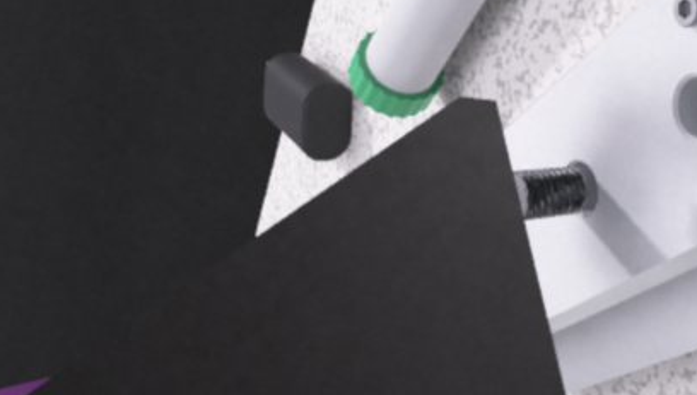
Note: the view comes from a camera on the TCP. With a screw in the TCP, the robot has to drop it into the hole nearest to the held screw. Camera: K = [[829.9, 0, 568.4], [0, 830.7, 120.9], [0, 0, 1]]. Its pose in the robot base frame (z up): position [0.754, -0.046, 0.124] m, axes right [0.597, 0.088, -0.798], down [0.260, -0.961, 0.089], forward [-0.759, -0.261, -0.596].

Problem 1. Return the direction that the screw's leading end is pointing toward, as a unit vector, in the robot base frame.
[0.00, -0.06, -1.00]
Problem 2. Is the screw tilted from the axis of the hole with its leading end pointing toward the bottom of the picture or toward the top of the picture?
down
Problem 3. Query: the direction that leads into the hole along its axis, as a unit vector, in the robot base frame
[0.00, 0.00, -1.00]
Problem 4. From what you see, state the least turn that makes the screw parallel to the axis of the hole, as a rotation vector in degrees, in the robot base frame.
[4, 0, 0]
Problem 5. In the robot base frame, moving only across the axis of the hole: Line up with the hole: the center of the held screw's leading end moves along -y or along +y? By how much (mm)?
0.0 mm
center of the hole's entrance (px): (579, 188)
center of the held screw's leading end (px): (573, 190)
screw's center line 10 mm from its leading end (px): (522, 195)
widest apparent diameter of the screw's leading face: 48 px
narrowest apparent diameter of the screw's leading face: 29 px
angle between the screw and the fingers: 54 degrees
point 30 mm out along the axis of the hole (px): (411, 218)
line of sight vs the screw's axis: 52 degrees
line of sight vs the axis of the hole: 53 degrees
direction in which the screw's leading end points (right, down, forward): [0.79, -0.03, 0.61]
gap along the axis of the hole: 1.2 mm
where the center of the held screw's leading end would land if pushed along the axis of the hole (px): (580, 189)
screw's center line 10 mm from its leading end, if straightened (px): (522, 199)
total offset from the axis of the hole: 0.1 mm
